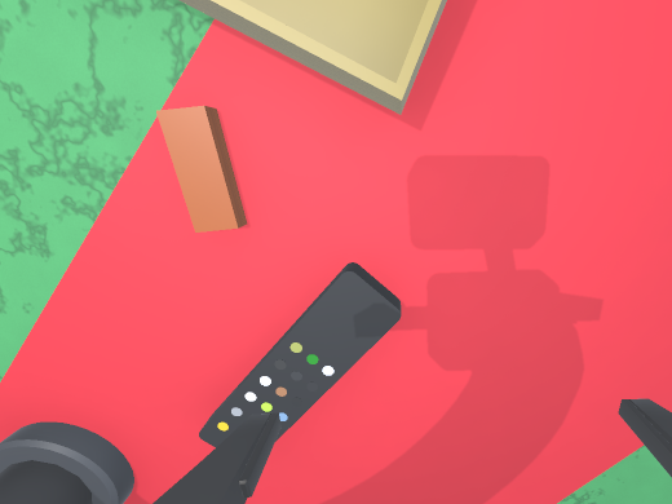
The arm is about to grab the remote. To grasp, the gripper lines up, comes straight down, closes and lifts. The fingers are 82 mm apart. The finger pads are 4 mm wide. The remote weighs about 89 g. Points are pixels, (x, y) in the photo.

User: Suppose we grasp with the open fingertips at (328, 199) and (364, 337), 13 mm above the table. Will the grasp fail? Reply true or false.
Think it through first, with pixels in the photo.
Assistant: Way in: a finger hits the remote at (367, 340).
Answer: true
